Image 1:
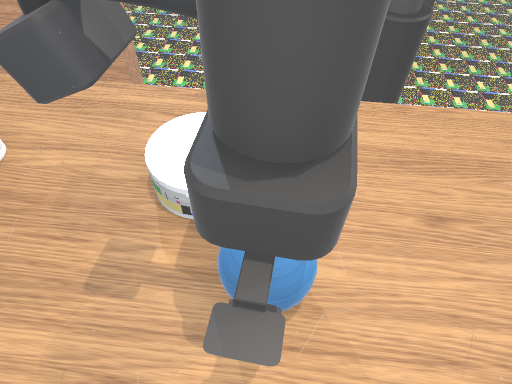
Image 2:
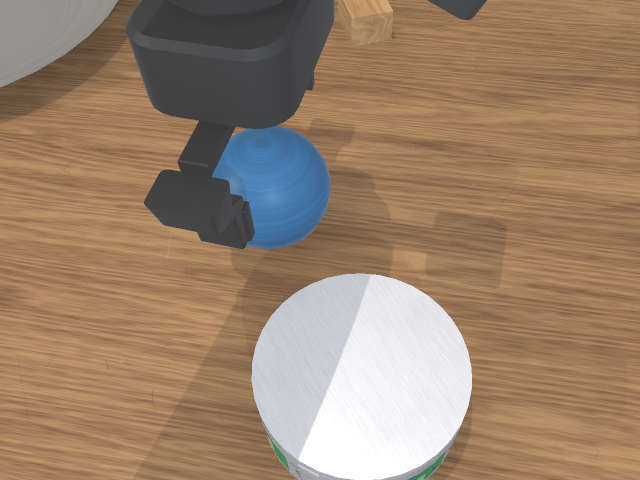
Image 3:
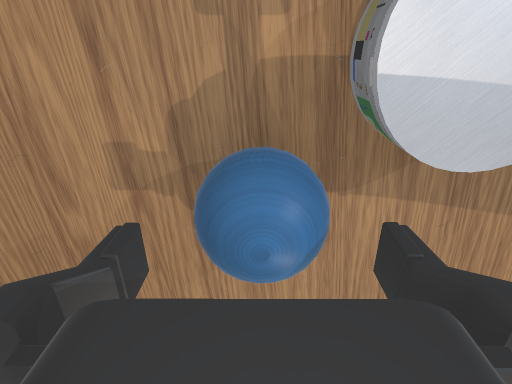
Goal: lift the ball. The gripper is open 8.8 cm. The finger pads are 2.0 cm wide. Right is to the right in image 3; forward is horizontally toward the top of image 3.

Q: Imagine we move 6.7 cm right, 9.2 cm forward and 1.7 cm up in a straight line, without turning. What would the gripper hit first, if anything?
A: Nothing
